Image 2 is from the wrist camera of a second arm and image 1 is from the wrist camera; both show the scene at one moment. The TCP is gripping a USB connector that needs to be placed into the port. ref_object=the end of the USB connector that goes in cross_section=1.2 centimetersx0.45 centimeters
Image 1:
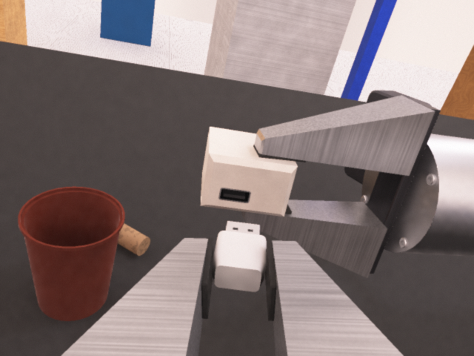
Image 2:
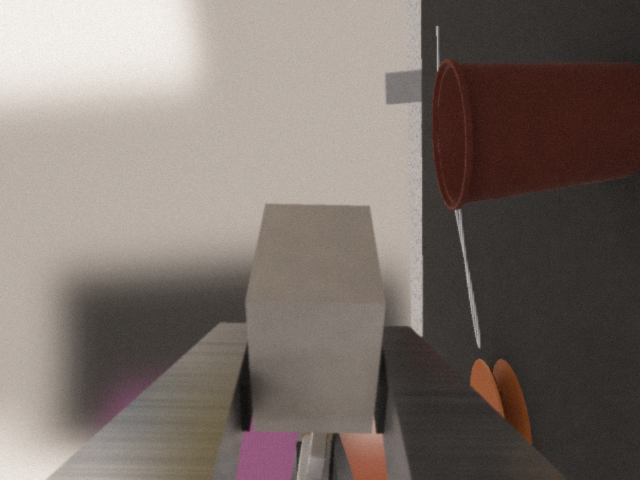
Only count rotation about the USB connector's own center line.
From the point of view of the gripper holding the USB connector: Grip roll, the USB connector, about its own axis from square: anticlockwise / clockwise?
Clockwise
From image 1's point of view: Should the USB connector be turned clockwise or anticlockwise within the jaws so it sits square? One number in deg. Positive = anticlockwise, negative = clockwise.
5
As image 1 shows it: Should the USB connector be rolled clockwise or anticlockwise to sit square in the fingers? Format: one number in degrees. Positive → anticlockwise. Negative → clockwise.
5
